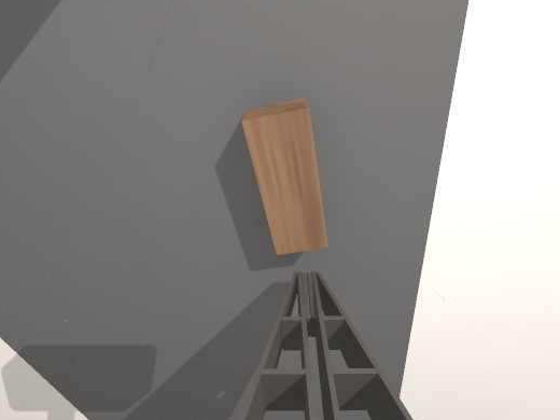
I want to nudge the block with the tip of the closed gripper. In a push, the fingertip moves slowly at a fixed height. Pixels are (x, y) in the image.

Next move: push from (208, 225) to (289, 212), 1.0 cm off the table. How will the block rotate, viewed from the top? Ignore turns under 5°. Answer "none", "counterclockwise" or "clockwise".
counterclockwise
